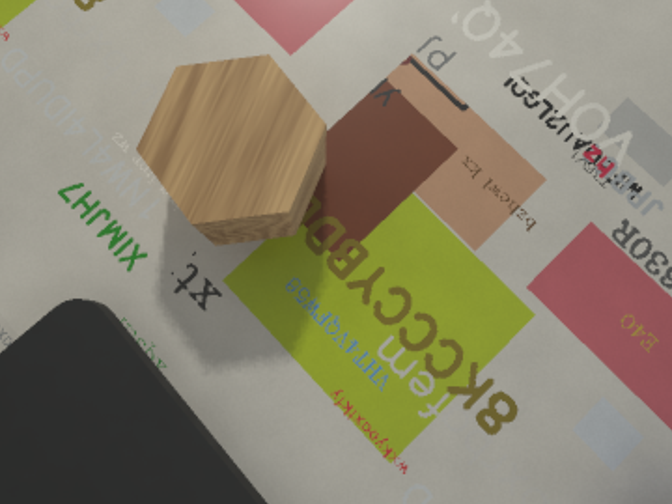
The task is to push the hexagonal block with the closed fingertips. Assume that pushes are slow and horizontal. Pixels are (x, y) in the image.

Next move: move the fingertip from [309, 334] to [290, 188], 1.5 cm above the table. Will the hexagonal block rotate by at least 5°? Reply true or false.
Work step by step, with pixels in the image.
In the image, it goes mostly up.
The center of mass is at [240, 157].
The push's line passes right of the center of mass.
Pushing up, right of the center of mass, turns it counterclockwise.
Answer: true
